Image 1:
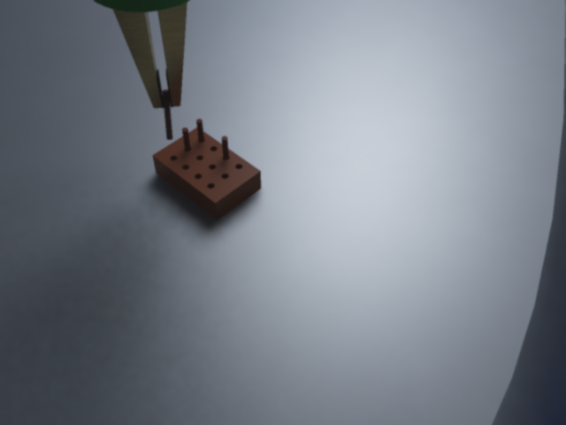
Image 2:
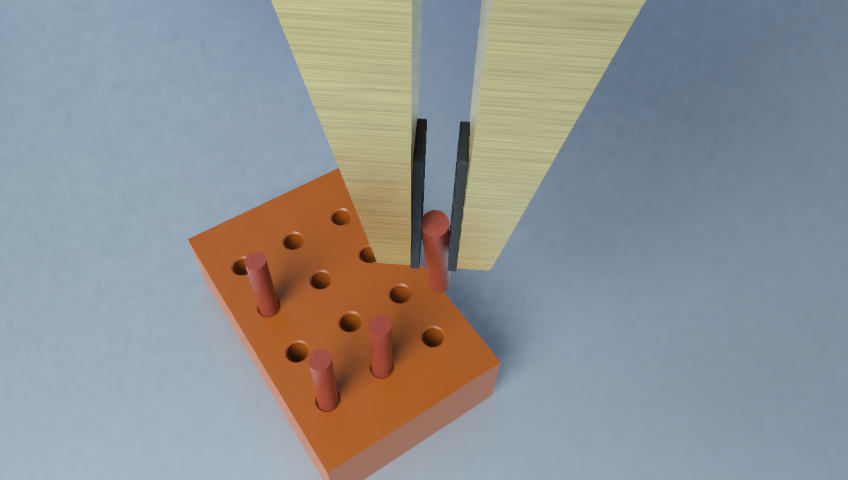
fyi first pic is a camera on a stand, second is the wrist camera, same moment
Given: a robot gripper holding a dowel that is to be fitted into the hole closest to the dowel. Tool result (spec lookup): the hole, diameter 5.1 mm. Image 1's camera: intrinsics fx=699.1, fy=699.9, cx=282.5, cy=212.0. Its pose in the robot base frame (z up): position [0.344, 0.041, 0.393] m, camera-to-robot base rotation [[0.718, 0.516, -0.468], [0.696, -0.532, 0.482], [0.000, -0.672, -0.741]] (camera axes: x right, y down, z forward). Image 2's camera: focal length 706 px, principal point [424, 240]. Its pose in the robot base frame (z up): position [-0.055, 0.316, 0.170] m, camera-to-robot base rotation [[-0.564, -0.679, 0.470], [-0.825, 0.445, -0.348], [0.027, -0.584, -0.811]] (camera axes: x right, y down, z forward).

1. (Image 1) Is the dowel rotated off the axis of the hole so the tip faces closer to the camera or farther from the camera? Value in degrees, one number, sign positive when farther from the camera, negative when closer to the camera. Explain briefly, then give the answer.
If it were straight, the dowel would be seen about 49° from end-on
It's seen about 66° from end-on
Its rear end leans 66 - 49 = 17° farther from the camera, so its tip points closer to the camera
Final answer: -17
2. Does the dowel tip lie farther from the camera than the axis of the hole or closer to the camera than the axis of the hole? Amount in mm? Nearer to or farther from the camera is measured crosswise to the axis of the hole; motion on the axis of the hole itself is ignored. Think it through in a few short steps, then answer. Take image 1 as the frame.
Image 1: tip at [169, 138], hole at [173, 158]
Image 2: tip at [439, 282], hole at [433, 336]
Let g be the gap along the axis, d the offset away from image 1's camera, and s the offset to the right in image 1
s ≈ -0.5 mm
In image 1 it looks 14.7 mm out along the axis: 0.73 g + 0.68 d = 14.7
In image 2 it looks 11.7 mm out along the axis: 0.47 g - 0.88 d - 0.08 s = 11.7
Solving: g = 21.7 mm, d = -1.7 mm
Final answer: closer, 1.7 mm
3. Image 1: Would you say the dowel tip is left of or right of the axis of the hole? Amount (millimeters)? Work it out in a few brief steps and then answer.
Tip at [169, 138], hole at [173, 158]
Gap along the axis ≈ 21.6 mm
Pushed straight in, it lands at [173, 159]
Its miss has a component of 0.7 px left
Scale that way ≈ 1.3 px/mm
Offset = 0.7 / 1.3 = 0.5 mm
Final answer: left, 0.5 mm
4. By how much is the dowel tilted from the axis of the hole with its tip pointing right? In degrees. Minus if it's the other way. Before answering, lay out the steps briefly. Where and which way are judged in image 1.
Tip at [169, 138]
30 mm back along its center line: [166, 100]
If it were straight, that would be at [164, 107]
The difference has a component of 2.8 px right
At about 1.39 px/mm, that's 2.8 / 1.39 = 2.0 mm
Its rear end leans asin(2.0 / 30) = 4° that way, so its tip points left
Final answer: -4
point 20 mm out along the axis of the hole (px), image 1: [170, 138]
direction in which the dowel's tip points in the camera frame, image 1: [0.00, 0.87, 0.50]
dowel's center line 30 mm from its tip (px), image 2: [435, 238]
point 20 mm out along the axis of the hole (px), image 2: [436, 292]
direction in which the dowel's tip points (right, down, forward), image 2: [0.04, 0.31, 0.95]
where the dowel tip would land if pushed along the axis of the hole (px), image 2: [435, 330]
